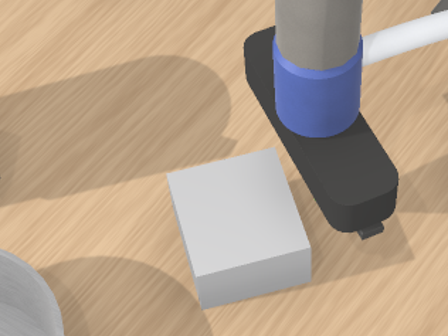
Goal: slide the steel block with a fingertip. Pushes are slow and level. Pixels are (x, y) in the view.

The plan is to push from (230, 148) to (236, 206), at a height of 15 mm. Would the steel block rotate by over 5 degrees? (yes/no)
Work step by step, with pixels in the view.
In the view, it goes mostly down.
The center of mass is at (238, 227). Projected to the push's height, it's at (239, 231).
The push's line passes through the center of mass.
Pushing down, through the center of mass, slides it with almost no turn.
Answer: no
